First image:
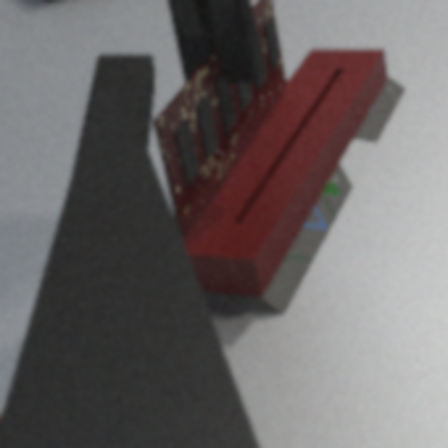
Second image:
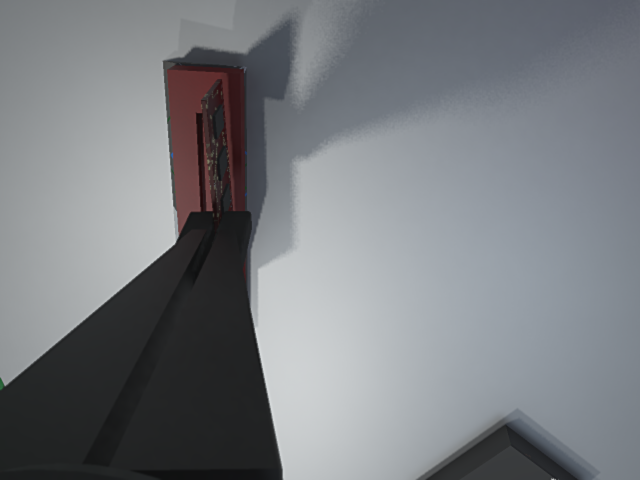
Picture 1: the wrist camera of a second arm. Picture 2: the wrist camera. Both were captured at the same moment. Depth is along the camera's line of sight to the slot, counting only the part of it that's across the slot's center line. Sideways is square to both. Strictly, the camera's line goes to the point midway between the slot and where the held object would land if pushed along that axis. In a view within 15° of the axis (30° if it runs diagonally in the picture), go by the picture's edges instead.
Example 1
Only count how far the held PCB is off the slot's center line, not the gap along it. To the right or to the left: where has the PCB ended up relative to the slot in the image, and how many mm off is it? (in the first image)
To the left, 15.8 mm
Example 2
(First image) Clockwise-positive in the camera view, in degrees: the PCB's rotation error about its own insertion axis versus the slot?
-3°
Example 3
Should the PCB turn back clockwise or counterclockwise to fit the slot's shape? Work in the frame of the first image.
clockwise
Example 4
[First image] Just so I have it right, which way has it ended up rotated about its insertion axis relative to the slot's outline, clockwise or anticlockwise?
Anticlockwise
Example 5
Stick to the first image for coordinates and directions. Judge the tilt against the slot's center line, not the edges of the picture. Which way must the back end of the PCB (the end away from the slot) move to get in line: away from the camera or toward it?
Toward it
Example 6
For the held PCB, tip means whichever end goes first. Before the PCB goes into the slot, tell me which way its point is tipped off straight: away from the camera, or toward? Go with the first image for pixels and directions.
Toward
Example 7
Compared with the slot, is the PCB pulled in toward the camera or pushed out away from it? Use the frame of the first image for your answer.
Pulled in
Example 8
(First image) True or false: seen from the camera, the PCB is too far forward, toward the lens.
True
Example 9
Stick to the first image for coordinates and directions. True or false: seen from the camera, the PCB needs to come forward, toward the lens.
False
